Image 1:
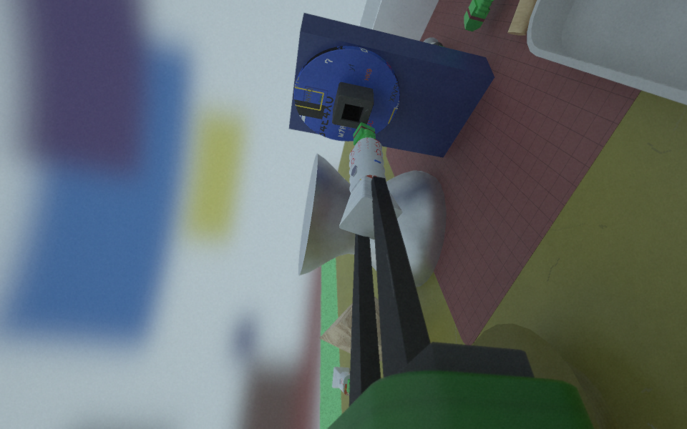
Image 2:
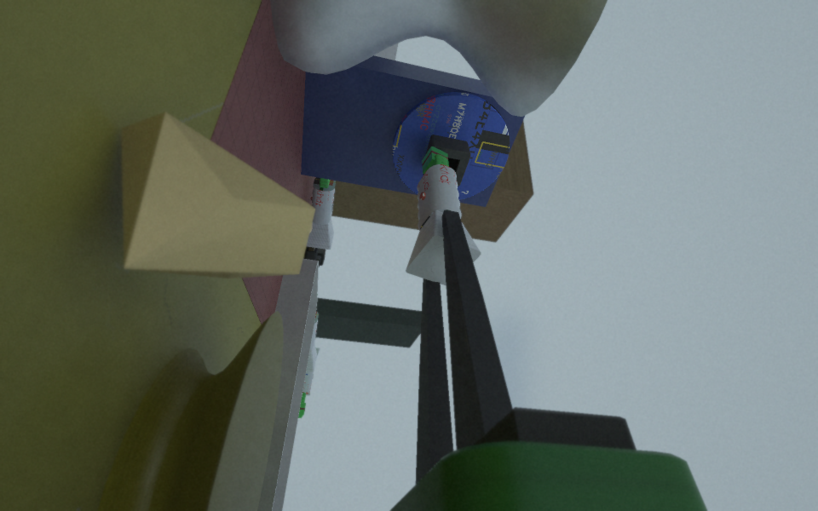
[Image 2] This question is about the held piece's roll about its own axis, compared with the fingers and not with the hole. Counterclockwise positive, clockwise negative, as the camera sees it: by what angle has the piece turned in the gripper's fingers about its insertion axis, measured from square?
-15°

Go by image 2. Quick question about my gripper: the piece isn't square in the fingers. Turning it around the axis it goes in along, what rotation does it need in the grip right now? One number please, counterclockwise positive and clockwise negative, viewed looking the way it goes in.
15°

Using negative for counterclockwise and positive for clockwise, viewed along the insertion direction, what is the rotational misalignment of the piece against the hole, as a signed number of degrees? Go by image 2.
+15°

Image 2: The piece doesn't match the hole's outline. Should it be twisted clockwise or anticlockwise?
anticlockwise

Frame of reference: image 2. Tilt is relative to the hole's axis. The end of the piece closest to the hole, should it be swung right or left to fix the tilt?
It should be swung left.

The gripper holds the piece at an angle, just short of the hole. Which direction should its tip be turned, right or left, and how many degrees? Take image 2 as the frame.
Left, 2 degrees

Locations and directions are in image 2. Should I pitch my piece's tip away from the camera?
Yes.

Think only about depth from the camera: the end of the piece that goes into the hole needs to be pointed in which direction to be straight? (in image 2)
Away from the camera

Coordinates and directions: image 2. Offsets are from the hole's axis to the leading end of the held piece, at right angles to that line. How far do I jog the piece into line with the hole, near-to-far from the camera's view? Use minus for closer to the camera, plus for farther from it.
+10 mm

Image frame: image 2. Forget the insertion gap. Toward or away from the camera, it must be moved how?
Away from the camera

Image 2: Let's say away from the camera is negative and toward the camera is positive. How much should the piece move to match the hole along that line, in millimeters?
-10 mm

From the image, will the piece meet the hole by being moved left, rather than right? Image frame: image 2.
No

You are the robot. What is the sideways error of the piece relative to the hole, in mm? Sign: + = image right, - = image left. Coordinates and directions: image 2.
-5 mm
